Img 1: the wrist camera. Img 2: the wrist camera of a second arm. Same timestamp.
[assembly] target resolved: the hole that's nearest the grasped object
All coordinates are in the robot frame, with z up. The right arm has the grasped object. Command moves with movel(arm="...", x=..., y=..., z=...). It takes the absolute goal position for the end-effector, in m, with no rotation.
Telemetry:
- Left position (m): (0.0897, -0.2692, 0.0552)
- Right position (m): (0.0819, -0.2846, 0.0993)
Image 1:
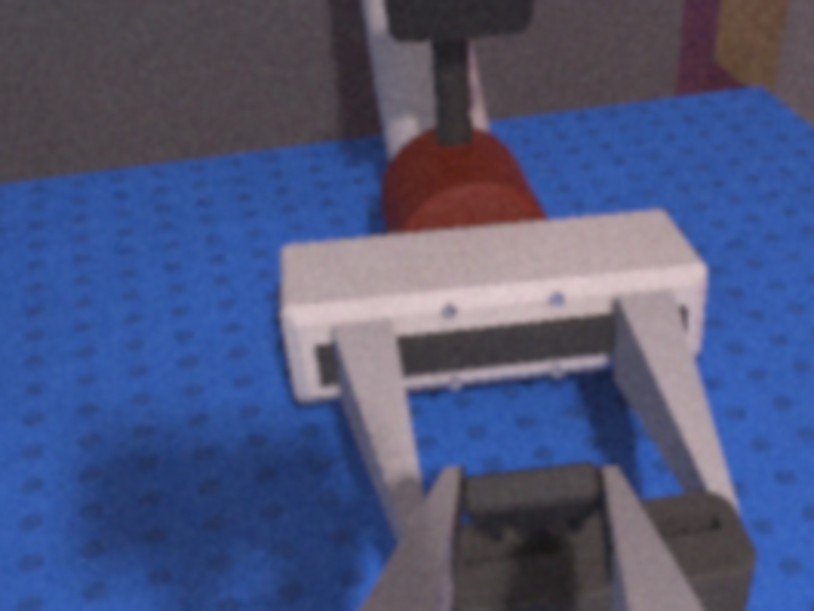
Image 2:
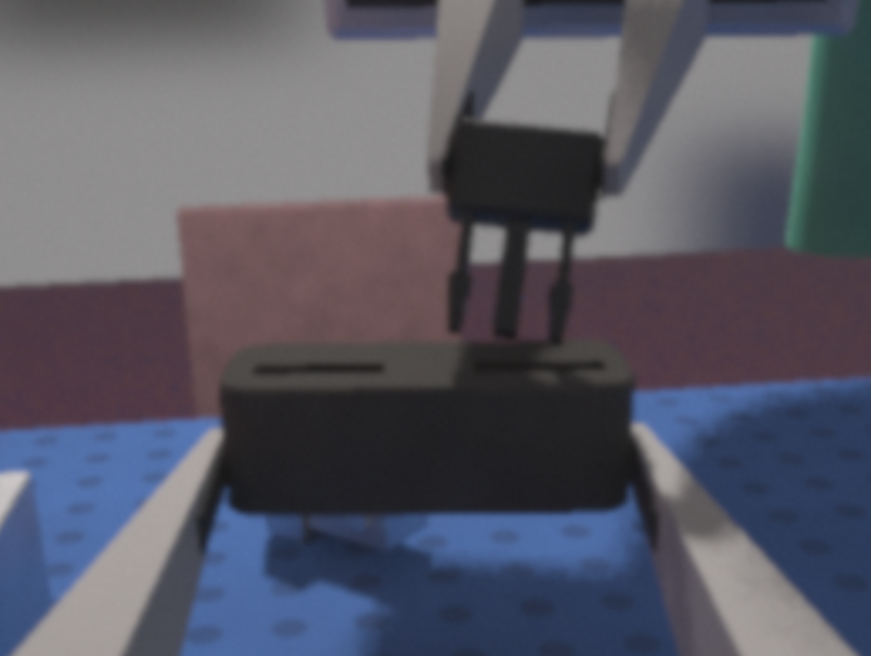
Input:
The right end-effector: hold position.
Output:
movel(arm="right", x=0.0819, y=-0.2846, z=0.0993)
